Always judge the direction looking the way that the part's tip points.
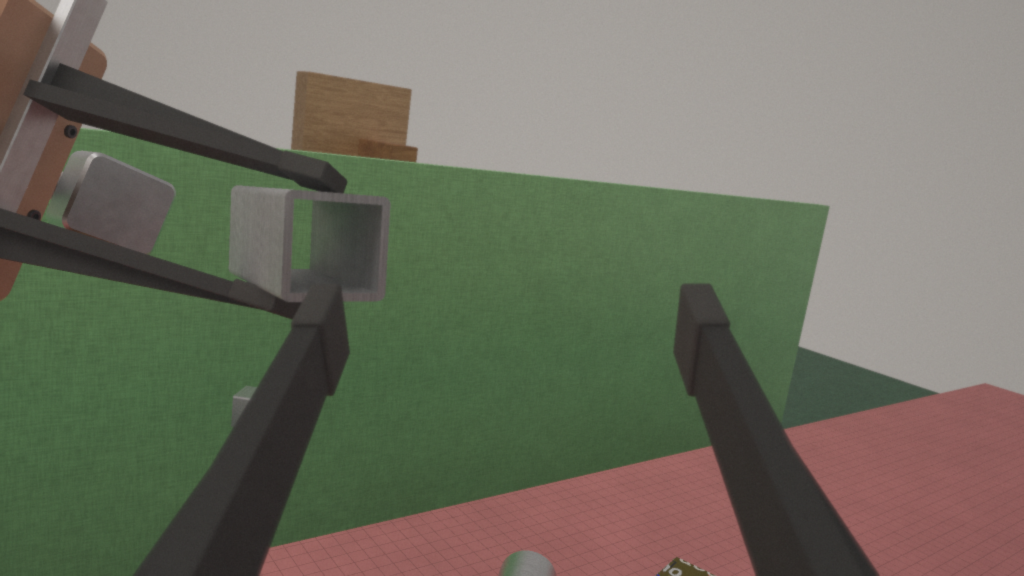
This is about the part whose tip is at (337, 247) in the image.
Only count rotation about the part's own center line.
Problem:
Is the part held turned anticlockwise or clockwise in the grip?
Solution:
Clockwise
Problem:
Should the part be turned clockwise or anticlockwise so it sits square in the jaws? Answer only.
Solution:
Anticlockwise
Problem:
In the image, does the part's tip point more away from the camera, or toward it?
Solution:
Toward
